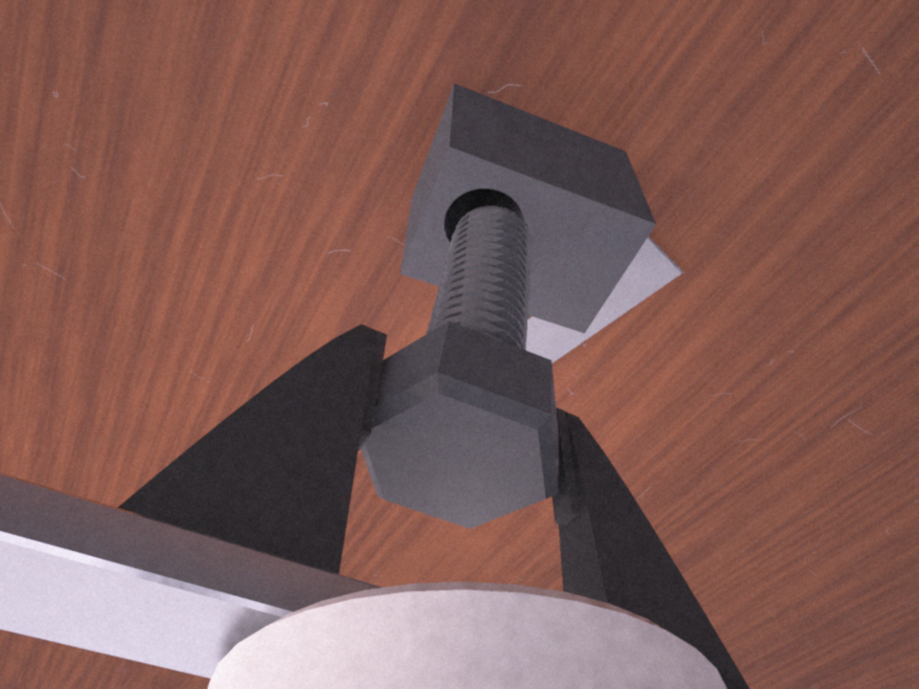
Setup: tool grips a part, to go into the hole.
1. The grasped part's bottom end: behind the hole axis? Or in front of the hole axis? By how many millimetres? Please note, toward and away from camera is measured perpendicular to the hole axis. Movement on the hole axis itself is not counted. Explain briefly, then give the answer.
Leading end at (492, 240), hole at (483, 225)
Gap along the axis ≈ 8.9 mm
Pushed straight in, it lands at (492, 222)
Its miss has a component of 2.3 px toward the viewer
Scale that way ≈ 3.45 px/mm
Offset = 2.3 / 3.45 = 0.7 mm
=> 0.7 mm in front

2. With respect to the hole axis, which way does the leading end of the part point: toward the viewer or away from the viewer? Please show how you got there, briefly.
Leading end at (492, 240)
50 mm back along its center line: (471, 371)
If it were straight, that would be at (497, 380)
The difference has a component of 7.7 px toward the viewer
At about 3.94 px/mm, that's 7.7 / 3.94 = 2.0 mm
Its tail end leans asin(2.0 / 50) = 2° that way, so its leading end points away from the viewer
=> away

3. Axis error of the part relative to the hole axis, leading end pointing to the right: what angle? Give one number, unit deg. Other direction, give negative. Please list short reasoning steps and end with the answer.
Leading end at (492, 240)
50 mm back along its center line: (471, 371)
If it were straight, that would be at (497, 380)
The difference has a component of 26.3 px to the left
At about 5.36 px/mm, that's 26.3 / 5.36 = 4.9 mm
Its tail end leans asin(4.9 / 50) = 6° that way, so its leading end points to the right
=> 6
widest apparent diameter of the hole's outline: 80 px
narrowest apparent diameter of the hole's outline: 70 px
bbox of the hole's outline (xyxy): [444, 188, 524, 259]
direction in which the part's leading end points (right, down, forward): [0.12, -0.61, 0.78]
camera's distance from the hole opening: 17.1 cm
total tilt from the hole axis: 6°
